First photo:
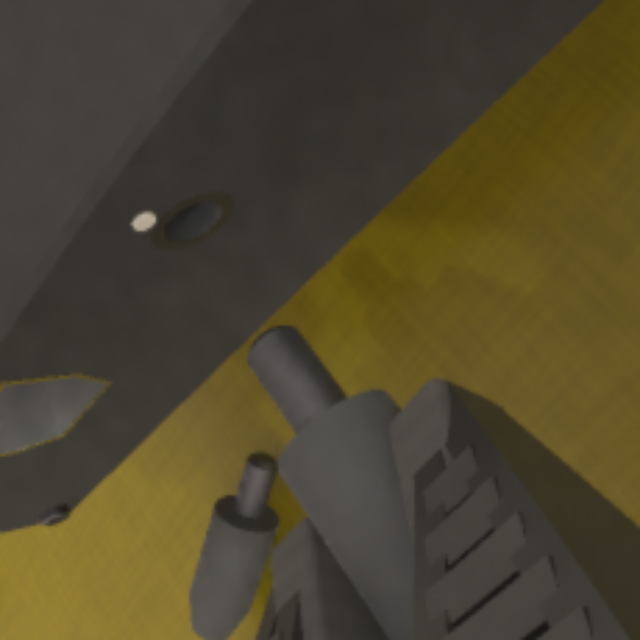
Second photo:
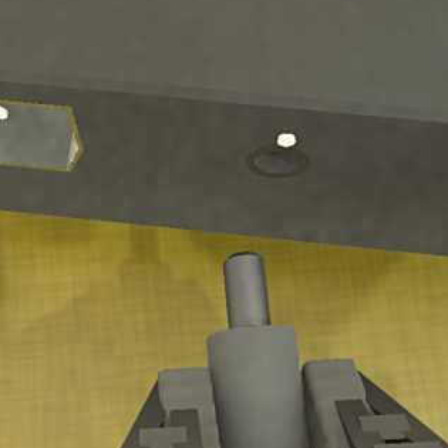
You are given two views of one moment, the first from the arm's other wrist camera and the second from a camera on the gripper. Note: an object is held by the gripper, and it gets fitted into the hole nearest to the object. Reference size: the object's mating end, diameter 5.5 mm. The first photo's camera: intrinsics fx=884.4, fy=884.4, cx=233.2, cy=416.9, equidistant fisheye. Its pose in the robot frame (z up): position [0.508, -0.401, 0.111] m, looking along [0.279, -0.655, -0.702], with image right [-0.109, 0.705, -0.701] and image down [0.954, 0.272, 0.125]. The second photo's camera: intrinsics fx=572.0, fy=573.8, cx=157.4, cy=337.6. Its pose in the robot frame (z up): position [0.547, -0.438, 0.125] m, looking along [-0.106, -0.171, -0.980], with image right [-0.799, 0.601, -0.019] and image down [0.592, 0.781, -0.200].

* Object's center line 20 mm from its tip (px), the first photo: x=394, y=518
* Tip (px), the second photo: x=242, y=256
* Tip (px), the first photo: x=268, y=340
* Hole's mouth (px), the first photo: x=192, y=221
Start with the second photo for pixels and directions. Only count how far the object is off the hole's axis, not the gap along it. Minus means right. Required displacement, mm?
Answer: -3.5 mm
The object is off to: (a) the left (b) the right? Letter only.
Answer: a
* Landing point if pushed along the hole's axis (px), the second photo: x=249, y=178
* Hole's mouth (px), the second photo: x=277, y=162
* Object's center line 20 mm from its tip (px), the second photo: x=257, y=406
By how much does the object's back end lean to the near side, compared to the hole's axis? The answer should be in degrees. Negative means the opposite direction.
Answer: 1
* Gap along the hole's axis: 11.3 mm
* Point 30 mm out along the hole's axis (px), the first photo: x=352, y=521
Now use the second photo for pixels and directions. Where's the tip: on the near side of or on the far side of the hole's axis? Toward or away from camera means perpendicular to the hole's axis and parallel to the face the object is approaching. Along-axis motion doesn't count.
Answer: Far side
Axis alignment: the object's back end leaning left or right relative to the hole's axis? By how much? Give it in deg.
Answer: Right, 10 deg
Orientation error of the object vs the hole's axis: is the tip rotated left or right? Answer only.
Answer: Left
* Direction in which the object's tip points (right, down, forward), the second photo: [-0.06, -0.97, 0.24]
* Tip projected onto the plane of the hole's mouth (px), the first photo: x=214, y=242
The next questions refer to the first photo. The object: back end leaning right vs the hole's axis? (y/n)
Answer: Yes
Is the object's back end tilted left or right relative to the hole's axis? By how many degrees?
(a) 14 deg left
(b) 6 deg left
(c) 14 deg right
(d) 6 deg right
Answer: d
